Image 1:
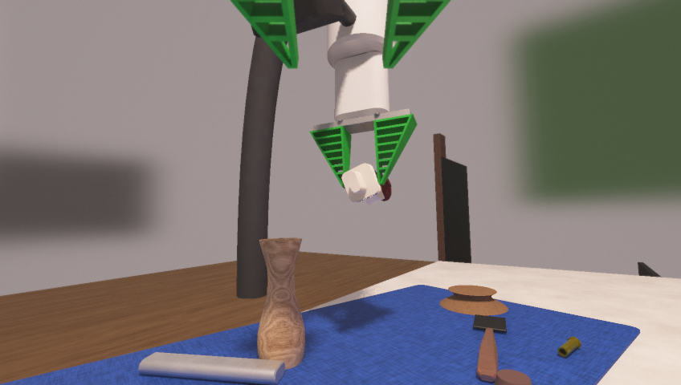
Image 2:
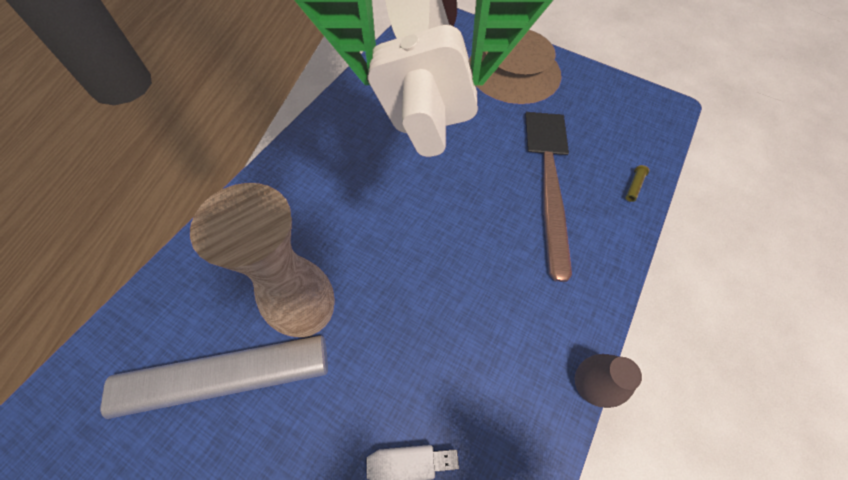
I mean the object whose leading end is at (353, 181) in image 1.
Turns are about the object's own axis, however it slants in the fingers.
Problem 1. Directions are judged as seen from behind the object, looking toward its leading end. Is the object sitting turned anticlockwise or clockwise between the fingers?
Clockwise

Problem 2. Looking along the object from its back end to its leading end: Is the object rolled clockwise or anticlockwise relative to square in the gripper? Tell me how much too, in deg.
Clockwise, 19 degrees

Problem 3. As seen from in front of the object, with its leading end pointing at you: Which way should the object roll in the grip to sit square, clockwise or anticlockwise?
Clockwise

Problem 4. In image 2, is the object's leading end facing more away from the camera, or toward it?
Toward
